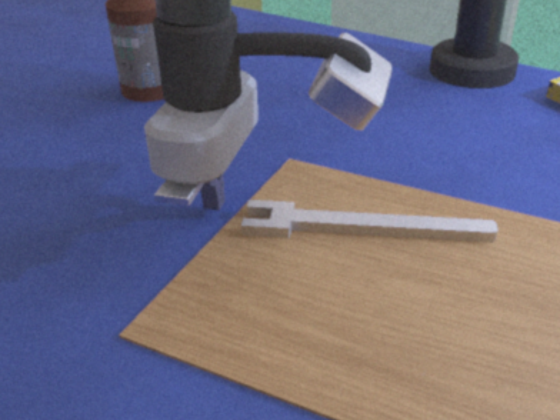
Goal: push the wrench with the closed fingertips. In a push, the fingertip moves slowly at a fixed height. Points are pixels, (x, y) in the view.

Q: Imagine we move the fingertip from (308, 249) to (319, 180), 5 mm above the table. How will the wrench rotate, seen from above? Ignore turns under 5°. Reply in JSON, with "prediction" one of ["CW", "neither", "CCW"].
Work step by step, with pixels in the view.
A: In the view, it goes mostly up.
The center of mass is at (356, 223).
The push's line passes left of the center of mass.
Pushing up, left of the center of mass, turns it clockwise.
Answer: {"prediction": "CW"}
